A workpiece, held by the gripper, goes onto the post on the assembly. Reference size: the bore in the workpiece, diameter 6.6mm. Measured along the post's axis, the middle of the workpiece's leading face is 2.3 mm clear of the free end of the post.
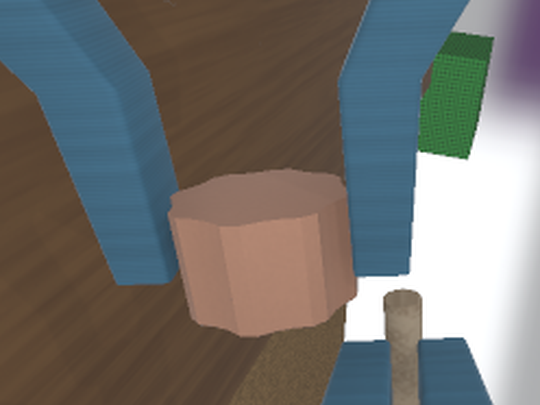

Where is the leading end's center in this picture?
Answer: [275, 294]

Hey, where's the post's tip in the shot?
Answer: [402, 297]

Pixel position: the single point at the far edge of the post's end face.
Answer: [399, 289]

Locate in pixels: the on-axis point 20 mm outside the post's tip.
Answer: [398, 177]

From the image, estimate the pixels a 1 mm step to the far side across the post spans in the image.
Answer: 2.9

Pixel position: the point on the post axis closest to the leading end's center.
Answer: [402, 284]

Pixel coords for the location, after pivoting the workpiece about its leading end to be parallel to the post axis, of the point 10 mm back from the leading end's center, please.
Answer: [266, 235]

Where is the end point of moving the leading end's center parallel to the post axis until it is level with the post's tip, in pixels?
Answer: [276, 307]

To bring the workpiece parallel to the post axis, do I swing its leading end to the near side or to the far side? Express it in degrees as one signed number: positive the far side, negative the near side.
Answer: 0

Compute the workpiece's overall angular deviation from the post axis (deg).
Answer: 0
